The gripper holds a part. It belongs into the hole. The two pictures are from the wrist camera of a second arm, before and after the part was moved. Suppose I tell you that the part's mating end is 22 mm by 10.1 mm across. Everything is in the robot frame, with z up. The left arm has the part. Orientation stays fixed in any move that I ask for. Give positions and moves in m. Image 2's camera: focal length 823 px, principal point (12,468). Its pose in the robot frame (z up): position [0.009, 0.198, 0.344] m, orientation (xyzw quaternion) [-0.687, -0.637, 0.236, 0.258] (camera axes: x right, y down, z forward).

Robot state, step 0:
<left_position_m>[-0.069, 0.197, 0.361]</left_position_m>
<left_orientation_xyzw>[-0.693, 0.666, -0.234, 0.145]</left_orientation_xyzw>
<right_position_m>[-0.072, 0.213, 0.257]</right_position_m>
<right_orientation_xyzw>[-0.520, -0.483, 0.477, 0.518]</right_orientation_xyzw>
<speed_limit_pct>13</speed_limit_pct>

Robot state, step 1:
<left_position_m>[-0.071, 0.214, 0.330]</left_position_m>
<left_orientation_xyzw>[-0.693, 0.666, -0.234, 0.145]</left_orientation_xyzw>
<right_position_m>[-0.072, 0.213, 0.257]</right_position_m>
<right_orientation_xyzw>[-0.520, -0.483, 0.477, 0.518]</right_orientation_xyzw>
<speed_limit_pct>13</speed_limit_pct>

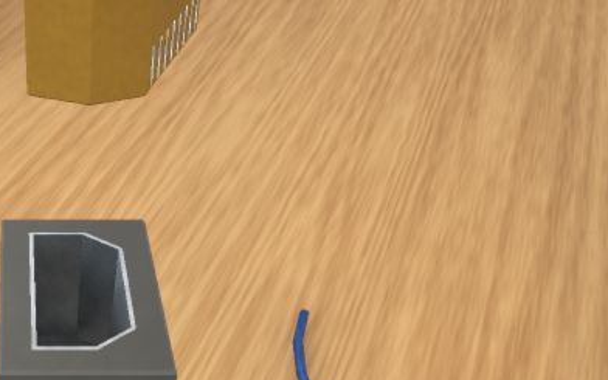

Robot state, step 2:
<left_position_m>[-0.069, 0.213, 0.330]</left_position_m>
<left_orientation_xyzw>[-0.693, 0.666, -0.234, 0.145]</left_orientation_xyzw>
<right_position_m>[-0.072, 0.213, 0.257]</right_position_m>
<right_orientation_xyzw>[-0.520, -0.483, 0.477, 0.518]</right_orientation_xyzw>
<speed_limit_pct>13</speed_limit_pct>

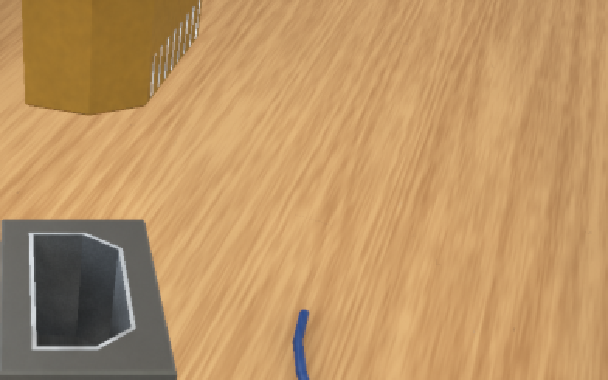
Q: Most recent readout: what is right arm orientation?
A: [-0.520, -0.483, 0.477, 0.518]
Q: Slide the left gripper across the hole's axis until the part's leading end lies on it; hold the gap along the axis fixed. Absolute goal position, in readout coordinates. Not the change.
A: [-0.068, 0.210, 0.330]
